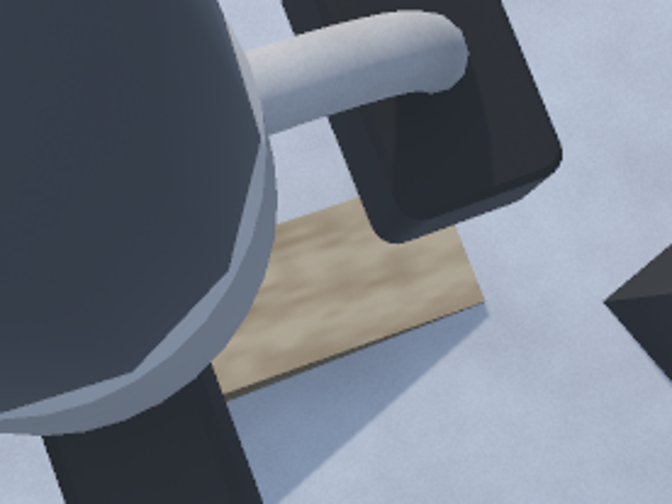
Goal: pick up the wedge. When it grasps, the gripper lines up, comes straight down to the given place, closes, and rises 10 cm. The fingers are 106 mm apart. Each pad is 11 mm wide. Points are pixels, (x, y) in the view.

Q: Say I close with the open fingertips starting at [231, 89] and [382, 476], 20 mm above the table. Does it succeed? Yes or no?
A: No
